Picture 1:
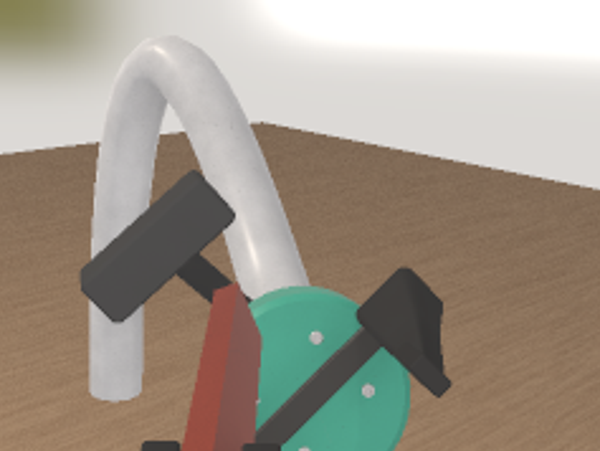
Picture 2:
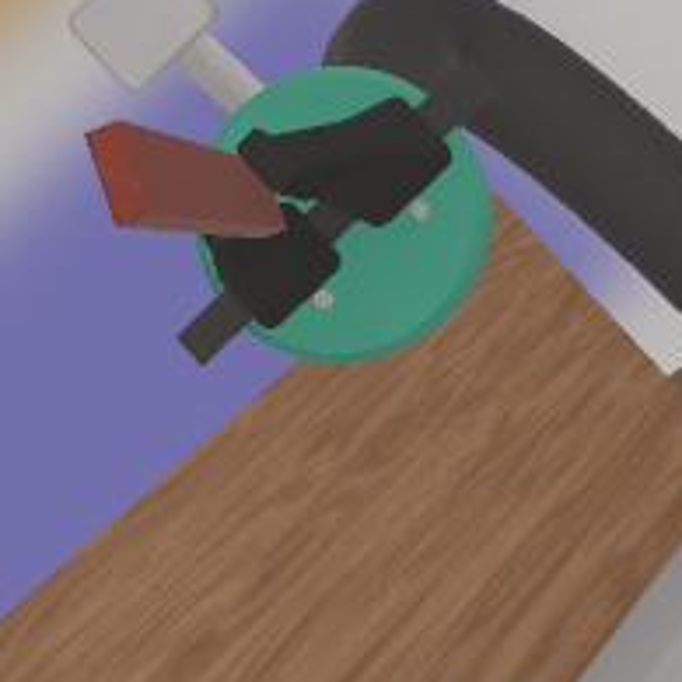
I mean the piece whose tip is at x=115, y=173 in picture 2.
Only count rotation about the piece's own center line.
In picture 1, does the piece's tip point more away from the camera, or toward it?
away
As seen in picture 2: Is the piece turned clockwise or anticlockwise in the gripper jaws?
clockwise
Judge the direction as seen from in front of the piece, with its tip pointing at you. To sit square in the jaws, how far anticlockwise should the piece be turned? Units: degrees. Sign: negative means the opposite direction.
23
